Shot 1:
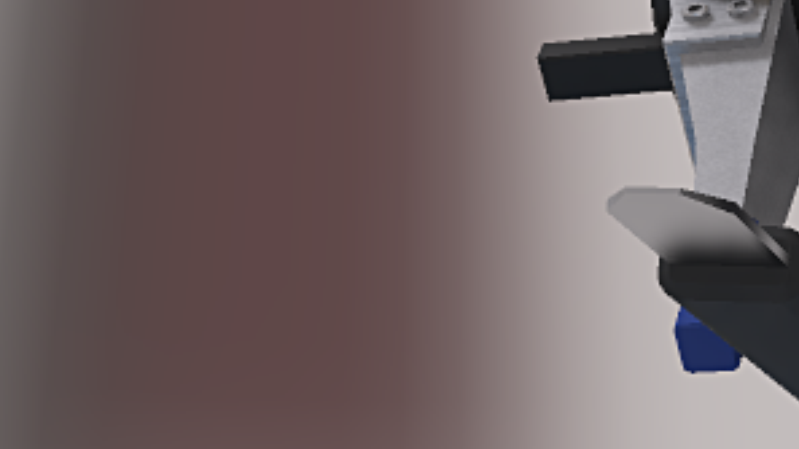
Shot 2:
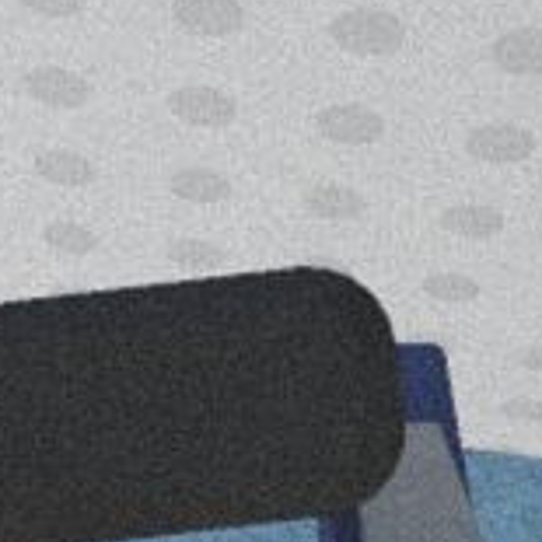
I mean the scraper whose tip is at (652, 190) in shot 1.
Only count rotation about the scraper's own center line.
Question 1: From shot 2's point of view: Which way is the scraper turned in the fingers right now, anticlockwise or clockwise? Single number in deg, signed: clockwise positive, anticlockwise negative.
-6
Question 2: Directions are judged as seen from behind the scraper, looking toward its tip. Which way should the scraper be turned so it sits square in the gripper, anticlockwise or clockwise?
clockwise
